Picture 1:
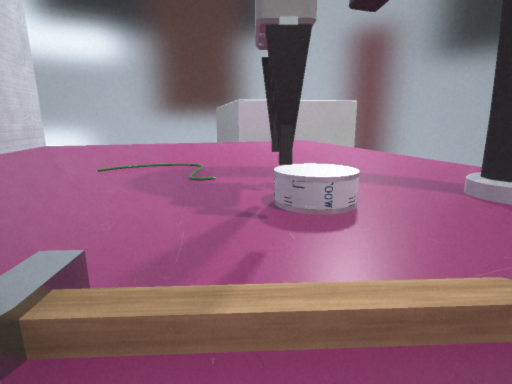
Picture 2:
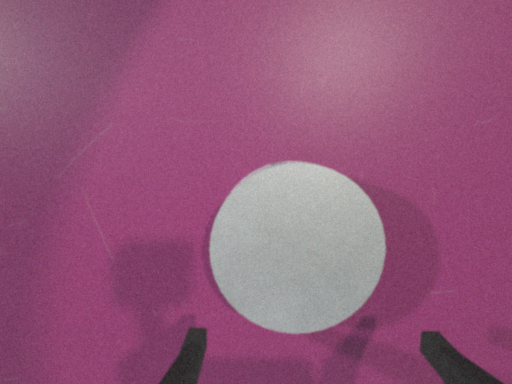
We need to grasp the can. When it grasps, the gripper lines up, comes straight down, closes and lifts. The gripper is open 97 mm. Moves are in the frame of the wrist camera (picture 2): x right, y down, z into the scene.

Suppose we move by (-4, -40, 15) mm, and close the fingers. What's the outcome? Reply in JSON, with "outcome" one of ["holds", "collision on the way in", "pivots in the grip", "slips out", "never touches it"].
{"outcome": "holds"}

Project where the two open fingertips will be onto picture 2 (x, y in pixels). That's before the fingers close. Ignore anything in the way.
(203, 245) and (397, 247)

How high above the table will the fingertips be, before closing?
29 mm

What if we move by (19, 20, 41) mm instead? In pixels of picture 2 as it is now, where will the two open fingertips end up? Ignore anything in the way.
(250, 340) and (417, 343)

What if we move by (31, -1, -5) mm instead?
(275, 339) and (495, 343)
